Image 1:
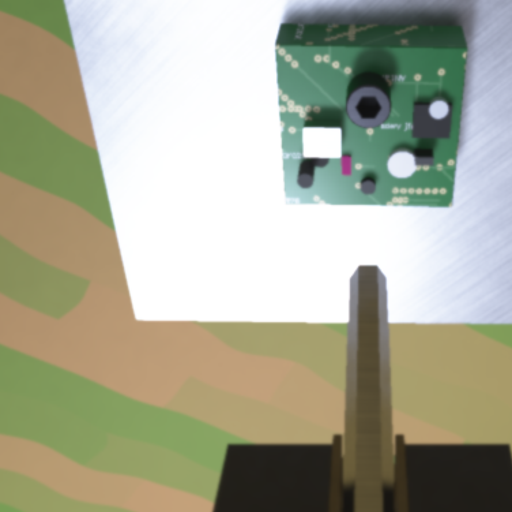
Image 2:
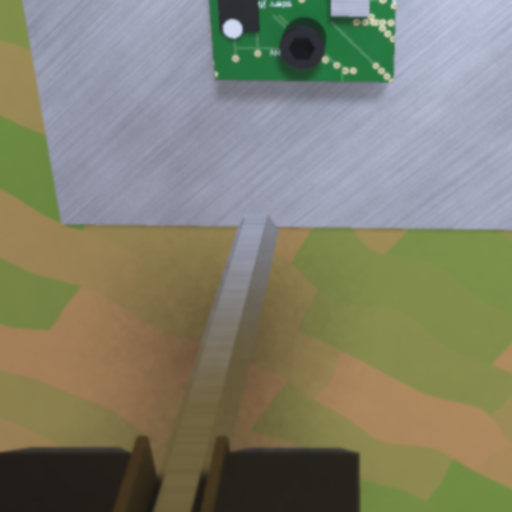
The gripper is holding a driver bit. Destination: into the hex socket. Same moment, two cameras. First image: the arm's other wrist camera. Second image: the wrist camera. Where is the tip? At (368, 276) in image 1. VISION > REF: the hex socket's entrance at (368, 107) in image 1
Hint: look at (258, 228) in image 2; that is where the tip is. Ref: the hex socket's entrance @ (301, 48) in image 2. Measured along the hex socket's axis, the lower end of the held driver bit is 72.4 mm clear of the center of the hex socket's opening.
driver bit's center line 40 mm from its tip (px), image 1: (368, 475)
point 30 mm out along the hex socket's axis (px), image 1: (368, 168)
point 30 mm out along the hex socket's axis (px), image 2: (288, 96)
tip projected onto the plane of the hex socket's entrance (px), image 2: (302, 62)
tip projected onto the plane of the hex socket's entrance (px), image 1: (368, 93)

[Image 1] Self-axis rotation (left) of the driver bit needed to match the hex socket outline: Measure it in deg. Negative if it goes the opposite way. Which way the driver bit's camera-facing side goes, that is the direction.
-1

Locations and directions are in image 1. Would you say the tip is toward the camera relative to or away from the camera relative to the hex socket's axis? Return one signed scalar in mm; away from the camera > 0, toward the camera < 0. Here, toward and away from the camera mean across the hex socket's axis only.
-3.5

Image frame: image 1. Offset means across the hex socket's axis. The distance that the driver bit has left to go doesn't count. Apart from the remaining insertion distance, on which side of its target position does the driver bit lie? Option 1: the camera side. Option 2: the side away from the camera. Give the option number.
1

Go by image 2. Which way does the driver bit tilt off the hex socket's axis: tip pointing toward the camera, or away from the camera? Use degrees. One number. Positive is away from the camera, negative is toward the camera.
0
